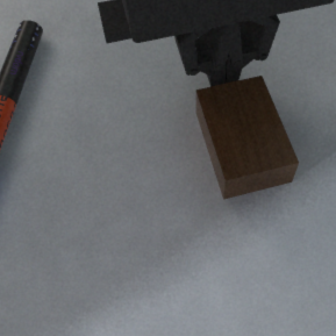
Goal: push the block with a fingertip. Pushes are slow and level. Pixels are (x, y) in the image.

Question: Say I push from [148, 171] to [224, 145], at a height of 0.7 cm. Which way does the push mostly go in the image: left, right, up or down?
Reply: right

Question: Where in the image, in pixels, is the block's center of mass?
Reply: [243, 135]

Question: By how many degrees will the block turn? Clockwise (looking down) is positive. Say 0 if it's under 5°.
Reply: 0
